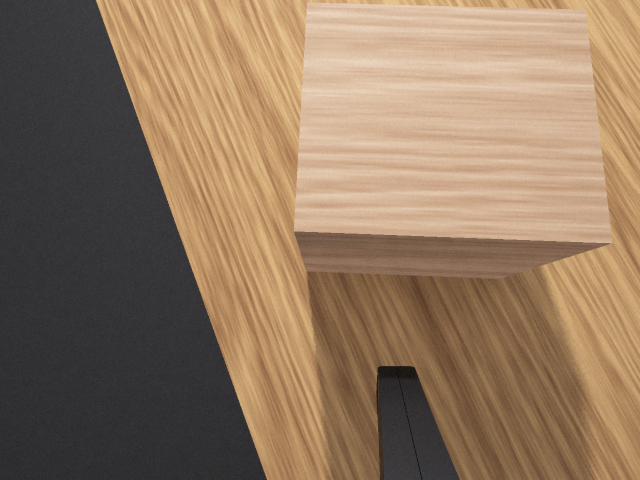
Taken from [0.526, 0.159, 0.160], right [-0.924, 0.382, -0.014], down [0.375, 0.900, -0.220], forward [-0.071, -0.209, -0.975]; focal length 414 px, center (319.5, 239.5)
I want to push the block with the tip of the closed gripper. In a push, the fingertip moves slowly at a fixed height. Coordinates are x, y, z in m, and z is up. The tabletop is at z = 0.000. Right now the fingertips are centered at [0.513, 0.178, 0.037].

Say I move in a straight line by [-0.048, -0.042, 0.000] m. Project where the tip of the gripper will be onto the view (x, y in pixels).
[477, 186]

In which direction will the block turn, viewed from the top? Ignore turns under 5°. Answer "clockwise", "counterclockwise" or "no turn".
counterclockwise
